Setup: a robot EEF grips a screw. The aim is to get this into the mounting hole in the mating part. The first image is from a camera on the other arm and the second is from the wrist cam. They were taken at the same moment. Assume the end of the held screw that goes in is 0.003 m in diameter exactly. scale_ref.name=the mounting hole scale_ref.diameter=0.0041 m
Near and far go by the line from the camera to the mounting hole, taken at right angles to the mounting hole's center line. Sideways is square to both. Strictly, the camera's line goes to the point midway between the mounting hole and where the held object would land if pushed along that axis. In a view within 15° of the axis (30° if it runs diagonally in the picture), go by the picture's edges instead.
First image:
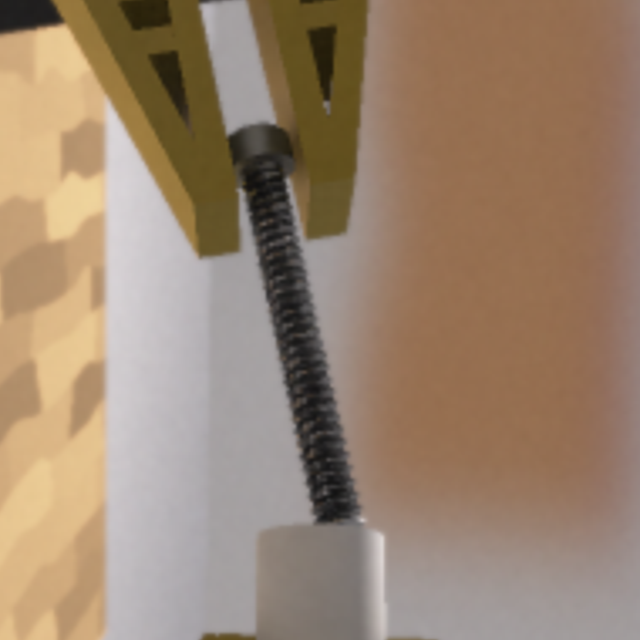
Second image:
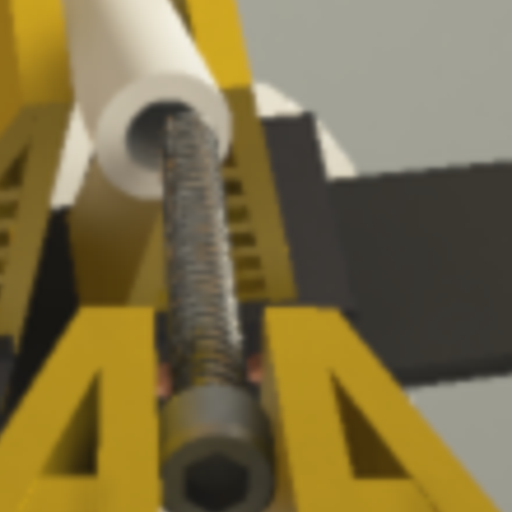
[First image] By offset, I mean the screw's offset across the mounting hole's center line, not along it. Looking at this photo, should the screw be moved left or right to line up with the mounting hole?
It should be moved left.

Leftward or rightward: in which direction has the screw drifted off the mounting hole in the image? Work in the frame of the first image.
Rightward

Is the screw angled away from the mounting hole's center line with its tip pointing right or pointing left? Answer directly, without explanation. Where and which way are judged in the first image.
Right

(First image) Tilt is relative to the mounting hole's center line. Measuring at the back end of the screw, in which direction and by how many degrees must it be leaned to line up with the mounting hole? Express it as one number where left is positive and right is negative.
-12°
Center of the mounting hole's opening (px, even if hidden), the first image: (319, 536)
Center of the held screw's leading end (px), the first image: (340, 529)
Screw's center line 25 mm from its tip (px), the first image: (258, 156)
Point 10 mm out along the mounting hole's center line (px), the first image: (319, 369)
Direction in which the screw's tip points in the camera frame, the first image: [0.18, 0.88, -0.43]
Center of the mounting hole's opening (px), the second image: (163, 135)
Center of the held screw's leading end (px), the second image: (188, 136)
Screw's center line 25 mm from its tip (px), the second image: (213, 459)
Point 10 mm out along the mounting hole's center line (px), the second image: (213, 243)
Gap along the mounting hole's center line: 0 mm
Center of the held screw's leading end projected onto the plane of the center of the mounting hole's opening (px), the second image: (186, 132)
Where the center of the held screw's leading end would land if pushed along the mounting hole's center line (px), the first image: (340, 537)

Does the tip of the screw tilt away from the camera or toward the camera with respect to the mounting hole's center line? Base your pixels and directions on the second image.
Away
